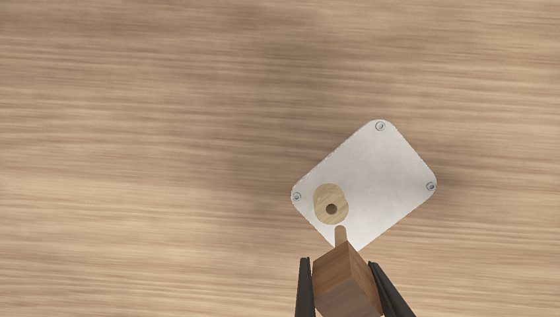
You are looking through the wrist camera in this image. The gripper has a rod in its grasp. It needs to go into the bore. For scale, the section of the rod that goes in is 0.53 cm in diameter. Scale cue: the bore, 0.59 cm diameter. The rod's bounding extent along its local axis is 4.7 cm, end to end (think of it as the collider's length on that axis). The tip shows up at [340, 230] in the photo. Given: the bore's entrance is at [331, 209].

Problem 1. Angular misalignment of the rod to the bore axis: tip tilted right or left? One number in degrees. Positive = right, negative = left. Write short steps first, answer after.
Tip at [340, 230]
30 mm back along its center line: [343, 271]
If it were straight, that would be at [352, 272]
The difference has a component of 8.9 px left
At about 2.89 px/mm, that's 8.9 / 2.89 = 3.1 mm
Its rear end leans asin(3.1 / 30) = 6° that way, so its tip points right
=> 6
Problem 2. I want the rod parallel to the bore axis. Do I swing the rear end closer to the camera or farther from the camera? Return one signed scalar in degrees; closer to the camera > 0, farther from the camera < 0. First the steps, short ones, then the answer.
Tip at [340, 230]
30 mm back along its center line: [343, 271]
If it were straight, that would be at [352, 272]
The difference has a component of 2.8 px closer to the camera
At about 2.5 px/mm, that's 2.8 / 2.5 = 1.1 mm
Its rear end leans asin(1.1 / 30) = 2° that way, so its tip points farther from the camera
=> -2
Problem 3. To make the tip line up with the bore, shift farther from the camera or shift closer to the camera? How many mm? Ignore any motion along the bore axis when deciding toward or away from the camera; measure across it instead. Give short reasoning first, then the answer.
Tip at [340, 230], bore at [331, 209]
Gap along the axis ≈ 15.5 mm
Pushed straight in, it lands at [335, 214]
Its miss has a component of 6.3 px farther from the camera
Scale that way ≈ 1.81 px/mm
Offset = 6.3 / 1.81 = 3.5 mm
=> closer, 3.5 mm
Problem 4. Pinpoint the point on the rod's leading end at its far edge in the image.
[341, 235]
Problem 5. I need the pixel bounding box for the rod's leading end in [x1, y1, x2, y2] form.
[334, 224, 346, 235]
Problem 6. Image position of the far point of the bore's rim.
[333, 214]
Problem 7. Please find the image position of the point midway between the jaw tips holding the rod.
[338, 264]
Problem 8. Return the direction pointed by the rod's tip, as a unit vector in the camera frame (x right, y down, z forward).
[0.14, -0.24, 0.96]
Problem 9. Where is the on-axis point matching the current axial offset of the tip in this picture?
[335, 224]
